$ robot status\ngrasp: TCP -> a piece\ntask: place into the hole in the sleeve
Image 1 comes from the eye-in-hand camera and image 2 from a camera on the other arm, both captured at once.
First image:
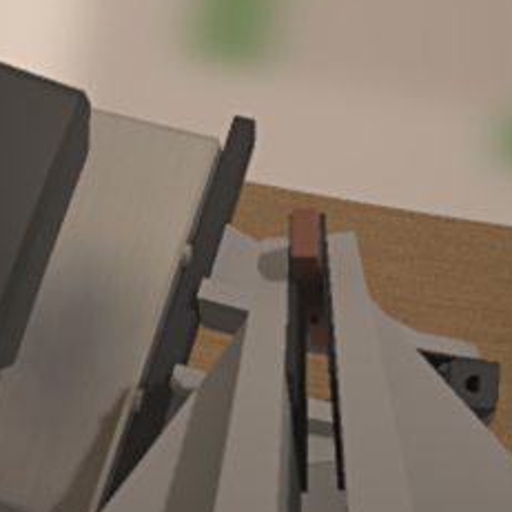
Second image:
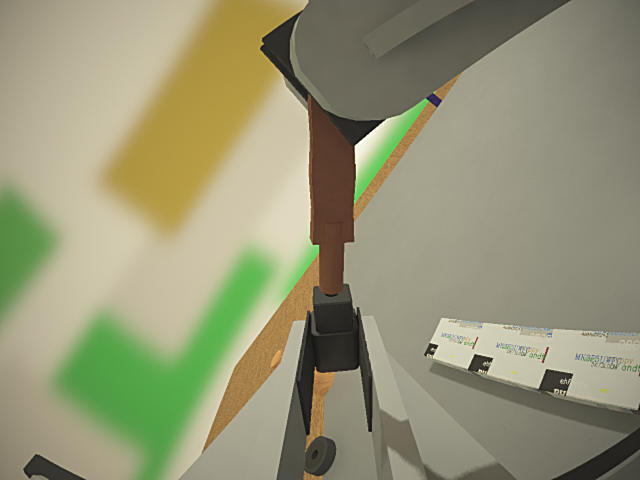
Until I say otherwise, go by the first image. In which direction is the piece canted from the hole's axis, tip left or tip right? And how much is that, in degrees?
Right, 1°
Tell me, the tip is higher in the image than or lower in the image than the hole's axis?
Higher
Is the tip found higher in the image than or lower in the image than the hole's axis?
Higher
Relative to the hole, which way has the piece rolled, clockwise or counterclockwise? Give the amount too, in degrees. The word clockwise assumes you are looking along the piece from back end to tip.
Unclear from this view: somewhere between 5° clockwise and 24° counterclockwise. A closer look or another angle would help.
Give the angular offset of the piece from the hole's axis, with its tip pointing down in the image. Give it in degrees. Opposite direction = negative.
-4
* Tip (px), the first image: [320, 338]
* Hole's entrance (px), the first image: [474, 383]
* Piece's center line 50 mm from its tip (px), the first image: [304, 235]
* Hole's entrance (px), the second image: [331, 293]
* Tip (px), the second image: [331, 288]
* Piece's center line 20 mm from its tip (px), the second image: [331, 155]
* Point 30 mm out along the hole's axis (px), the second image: [322, 183]
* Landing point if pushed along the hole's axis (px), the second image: [338, 374]
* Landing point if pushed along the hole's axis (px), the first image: [322, 366]
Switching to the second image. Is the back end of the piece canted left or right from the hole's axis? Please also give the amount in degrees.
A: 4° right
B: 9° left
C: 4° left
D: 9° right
A
